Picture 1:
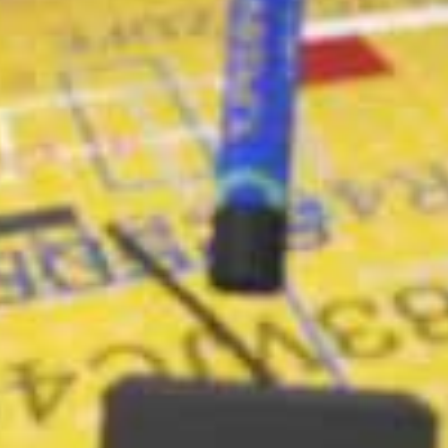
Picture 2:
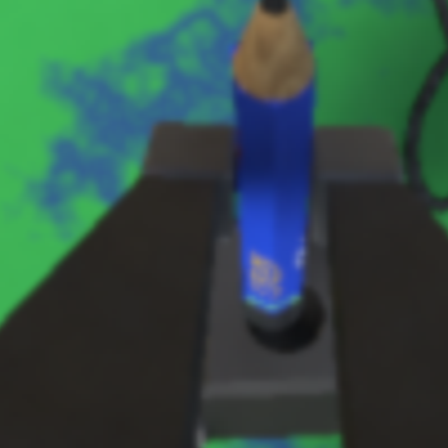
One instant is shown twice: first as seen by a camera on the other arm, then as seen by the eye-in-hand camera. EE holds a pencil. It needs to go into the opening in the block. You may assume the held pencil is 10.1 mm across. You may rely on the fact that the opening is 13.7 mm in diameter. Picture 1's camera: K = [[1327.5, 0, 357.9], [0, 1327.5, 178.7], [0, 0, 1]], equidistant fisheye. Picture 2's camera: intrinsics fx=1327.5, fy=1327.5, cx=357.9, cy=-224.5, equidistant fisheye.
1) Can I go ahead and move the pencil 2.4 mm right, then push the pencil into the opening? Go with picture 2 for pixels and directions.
Yes. It's already straight, so go ahead.
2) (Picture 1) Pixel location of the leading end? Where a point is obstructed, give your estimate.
[245, 294]
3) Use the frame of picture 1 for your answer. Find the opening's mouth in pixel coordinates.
[259, 384]
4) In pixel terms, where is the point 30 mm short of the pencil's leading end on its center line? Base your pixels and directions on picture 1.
[262, 63]
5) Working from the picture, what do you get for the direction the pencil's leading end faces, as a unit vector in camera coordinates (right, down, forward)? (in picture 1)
[-0.06, 0.98, -0.19]
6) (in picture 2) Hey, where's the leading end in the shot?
[271, 302]
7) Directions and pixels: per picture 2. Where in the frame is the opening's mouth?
[285, 314]
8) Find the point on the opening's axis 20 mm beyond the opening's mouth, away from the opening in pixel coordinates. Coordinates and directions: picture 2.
[287, 281]
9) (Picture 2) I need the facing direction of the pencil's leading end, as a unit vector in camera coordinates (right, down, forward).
[-0.06, 0.62, 0.78]
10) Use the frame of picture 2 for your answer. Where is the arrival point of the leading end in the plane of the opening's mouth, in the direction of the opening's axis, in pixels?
[271, 320]
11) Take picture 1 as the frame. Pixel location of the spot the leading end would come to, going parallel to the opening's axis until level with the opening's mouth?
[238, 382]
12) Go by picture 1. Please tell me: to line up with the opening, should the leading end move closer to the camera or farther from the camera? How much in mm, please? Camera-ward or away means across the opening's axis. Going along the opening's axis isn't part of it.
Farther, 0.3 mm
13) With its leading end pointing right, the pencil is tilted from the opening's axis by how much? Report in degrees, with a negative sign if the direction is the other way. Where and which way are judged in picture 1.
0.2
